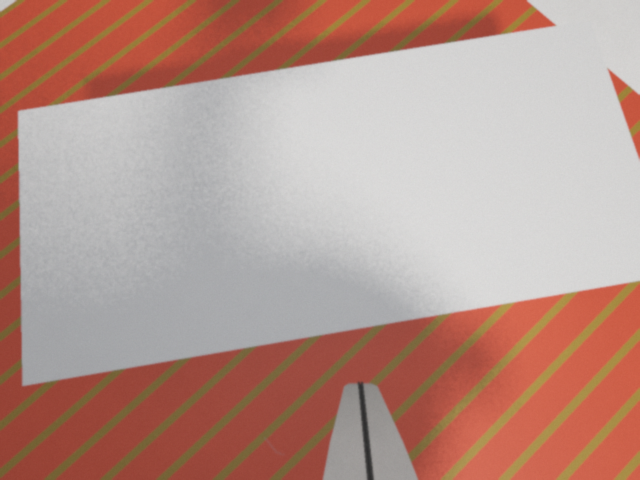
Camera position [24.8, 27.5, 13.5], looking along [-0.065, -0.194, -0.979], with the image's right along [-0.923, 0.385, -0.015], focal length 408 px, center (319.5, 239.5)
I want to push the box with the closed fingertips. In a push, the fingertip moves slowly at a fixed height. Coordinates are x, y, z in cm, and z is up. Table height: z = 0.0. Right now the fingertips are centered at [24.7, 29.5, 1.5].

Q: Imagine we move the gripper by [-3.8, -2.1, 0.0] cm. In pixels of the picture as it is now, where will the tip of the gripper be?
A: [448, 268]

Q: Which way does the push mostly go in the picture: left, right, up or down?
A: up

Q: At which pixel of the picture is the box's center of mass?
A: [329, 213]

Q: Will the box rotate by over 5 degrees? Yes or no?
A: Yes

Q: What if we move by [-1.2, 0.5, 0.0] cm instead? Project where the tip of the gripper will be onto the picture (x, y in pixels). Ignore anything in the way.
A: [407, 393]

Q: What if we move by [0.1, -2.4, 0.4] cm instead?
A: [324, 312]
